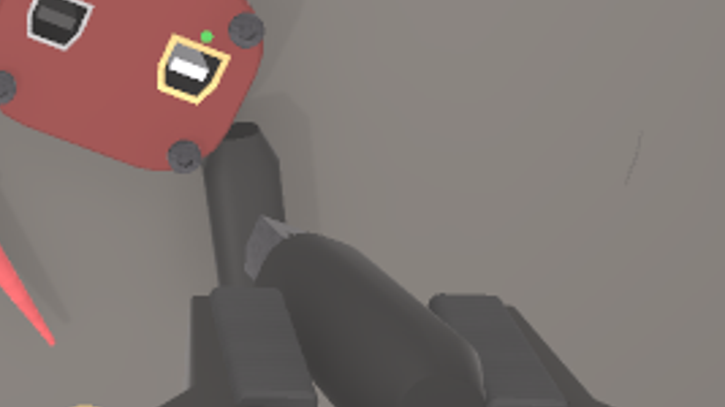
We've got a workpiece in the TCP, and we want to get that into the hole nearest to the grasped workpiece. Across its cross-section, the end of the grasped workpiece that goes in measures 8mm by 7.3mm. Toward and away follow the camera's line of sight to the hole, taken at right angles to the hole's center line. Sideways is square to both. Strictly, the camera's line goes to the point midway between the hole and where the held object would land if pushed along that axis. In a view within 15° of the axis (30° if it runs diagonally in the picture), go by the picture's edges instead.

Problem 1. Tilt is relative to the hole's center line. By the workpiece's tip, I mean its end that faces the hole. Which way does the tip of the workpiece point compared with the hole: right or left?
Left
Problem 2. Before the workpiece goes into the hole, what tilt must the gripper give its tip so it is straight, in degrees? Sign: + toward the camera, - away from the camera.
+3°
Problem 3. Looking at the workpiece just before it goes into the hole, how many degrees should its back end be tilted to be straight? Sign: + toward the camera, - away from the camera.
-3°
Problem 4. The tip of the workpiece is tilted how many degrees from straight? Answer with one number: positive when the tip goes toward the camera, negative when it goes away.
-3°
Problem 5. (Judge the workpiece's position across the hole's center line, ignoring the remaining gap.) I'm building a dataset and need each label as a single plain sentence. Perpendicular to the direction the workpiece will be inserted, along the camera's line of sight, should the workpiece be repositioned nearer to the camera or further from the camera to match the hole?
It should be repositioned nearer to the camera.
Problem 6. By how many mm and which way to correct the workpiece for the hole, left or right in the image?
2.3 mm left
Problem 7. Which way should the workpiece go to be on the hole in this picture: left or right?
left
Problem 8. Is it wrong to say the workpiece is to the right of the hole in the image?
No
